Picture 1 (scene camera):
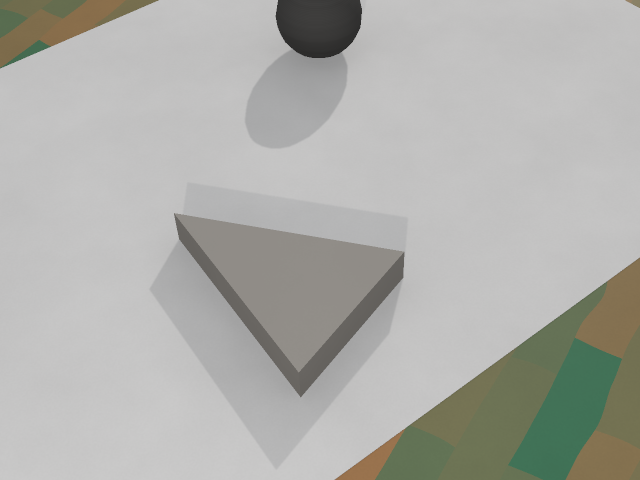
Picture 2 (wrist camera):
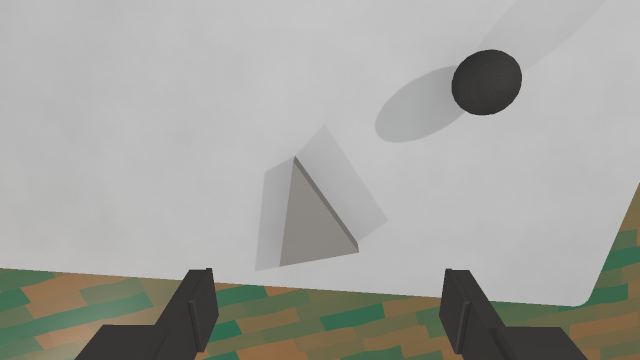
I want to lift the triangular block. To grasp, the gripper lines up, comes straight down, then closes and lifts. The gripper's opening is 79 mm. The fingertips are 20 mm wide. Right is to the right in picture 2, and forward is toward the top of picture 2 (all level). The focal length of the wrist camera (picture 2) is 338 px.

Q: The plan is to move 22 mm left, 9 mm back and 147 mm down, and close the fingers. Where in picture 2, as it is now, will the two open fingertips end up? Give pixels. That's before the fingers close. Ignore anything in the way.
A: (247, 173) and (350, 173)

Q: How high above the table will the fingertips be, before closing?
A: 20 mm

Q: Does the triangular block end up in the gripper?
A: No.
